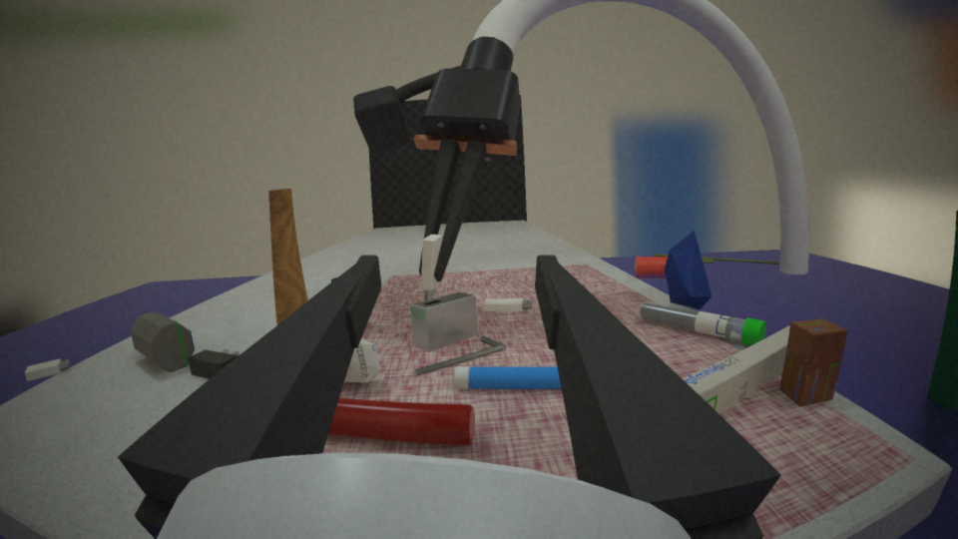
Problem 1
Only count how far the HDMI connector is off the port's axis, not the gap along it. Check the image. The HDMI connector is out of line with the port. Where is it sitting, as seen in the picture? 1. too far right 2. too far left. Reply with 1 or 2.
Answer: 2
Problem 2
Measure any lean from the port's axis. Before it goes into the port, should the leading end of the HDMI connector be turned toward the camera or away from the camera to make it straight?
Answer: toward
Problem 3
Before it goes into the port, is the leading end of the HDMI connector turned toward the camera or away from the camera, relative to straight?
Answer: away
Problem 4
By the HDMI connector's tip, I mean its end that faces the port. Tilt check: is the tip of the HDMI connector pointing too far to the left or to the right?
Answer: left
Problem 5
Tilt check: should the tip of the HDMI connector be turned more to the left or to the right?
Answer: right
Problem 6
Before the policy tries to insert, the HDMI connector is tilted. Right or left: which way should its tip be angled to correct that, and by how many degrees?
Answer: Right, 5.8 degrees
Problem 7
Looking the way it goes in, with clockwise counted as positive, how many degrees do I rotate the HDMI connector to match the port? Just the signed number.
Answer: +33.7
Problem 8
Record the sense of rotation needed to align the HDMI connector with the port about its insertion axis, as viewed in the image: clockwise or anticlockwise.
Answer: clockwise
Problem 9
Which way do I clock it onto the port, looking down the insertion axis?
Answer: Clockwise
